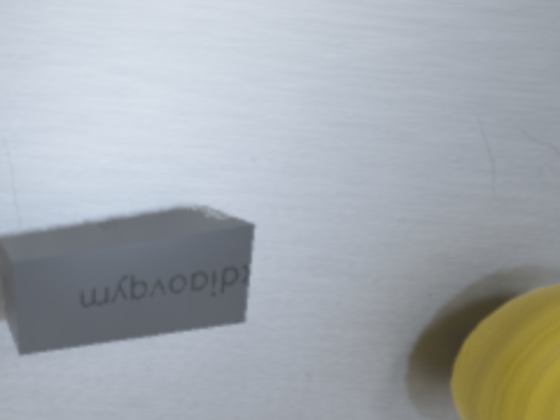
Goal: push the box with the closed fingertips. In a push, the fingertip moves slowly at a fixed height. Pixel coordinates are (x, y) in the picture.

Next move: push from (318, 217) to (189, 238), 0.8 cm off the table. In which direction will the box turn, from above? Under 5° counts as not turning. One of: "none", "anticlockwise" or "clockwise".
none
